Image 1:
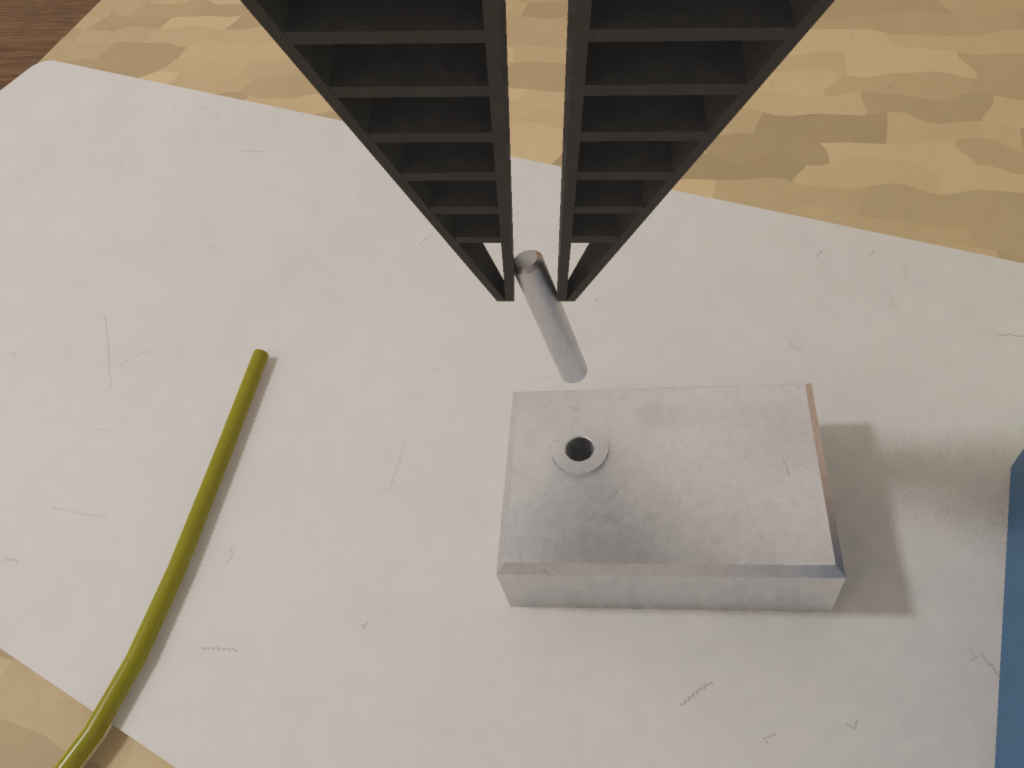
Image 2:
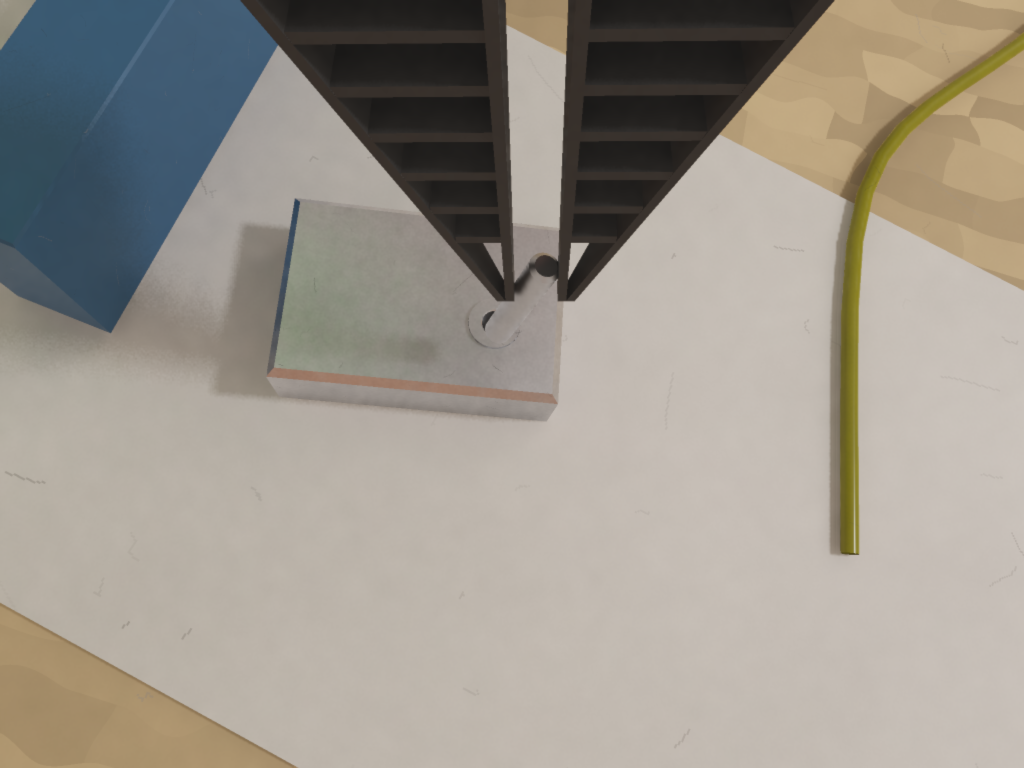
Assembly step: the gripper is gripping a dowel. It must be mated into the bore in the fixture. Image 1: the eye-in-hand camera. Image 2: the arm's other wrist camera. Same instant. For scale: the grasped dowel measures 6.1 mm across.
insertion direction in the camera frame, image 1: [0.16, 0.58, 0.80]
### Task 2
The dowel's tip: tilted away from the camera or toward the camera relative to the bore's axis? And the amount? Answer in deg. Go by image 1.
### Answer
1° toward
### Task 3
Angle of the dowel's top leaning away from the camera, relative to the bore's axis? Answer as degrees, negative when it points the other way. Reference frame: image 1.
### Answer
1
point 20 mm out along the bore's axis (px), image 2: (502, 292)
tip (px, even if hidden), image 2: (497, 331)
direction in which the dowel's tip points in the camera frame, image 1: [0.31, 0.56, 0.77]
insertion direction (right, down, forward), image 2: [-0.11, 0.27, 0.96]
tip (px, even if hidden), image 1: (575, 374)
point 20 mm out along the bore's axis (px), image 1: (571, 399)
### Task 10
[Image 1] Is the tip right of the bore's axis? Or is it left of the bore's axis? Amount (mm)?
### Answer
1.7 mm right
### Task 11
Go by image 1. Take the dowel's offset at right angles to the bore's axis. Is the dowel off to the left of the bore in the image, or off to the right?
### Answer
It's off to the right.
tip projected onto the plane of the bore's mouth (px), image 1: (581, 417)
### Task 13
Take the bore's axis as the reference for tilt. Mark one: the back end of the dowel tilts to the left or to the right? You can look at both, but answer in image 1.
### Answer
left
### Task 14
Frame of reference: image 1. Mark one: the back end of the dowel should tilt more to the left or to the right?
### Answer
right
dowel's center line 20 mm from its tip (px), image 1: (550, 317)
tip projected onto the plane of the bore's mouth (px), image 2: (490, 355)
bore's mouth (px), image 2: (494, 322)
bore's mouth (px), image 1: (579, 448)
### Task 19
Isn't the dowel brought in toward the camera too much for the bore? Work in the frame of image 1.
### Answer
No
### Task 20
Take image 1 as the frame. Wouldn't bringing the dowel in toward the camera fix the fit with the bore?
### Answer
Yes
